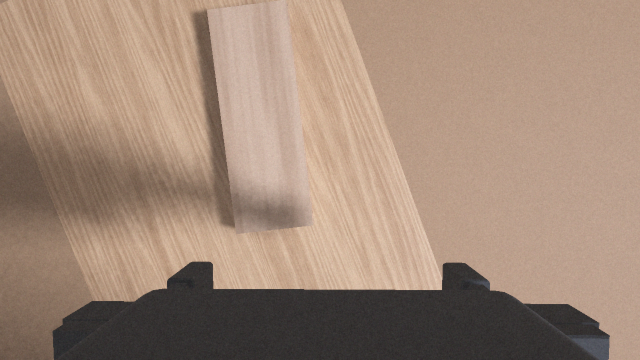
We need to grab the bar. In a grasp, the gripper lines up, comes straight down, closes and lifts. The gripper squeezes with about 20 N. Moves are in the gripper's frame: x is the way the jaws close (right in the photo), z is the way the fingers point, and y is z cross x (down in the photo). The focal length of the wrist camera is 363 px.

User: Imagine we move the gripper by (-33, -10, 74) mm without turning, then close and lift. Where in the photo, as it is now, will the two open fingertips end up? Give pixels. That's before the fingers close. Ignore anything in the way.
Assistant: (197, 226) and (346, 226)

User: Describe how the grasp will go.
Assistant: It's held firmly, and lifts cleanly.

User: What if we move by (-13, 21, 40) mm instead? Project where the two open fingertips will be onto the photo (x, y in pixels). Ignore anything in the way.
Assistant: (214, 299) and (389, 300)

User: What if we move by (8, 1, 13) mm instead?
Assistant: (243, 277) and (452, 278)

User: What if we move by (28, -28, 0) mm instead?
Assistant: (285, 215) and (518, 215)

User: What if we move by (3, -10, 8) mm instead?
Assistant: (225, 256) and (442, 256)
